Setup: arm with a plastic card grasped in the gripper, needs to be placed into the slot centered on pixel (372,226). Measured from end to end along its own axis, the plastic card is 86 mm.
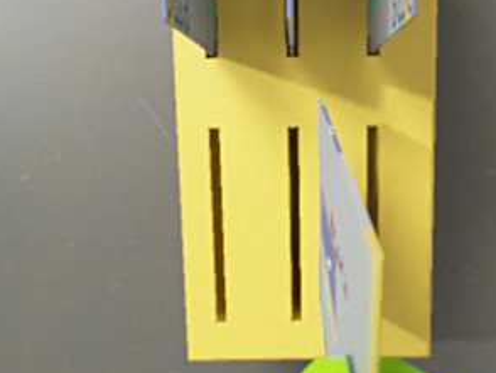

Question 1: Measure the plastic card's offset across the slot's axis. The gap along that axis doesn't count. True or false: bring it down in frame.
True

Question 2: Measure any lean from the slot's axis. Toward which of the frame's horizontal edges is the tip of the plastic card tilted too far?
Toward the top edge

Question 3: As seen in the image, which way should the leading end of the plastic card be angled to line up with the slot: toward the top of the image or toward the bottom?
bottom

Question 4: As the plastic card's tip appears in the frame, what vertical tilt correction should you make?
Tip tilted down

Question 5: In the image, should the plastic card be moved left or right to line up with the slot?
Right

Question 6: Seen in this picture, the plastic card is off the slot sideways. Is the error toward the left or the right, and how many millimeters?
Toward the left, 15.5 mm
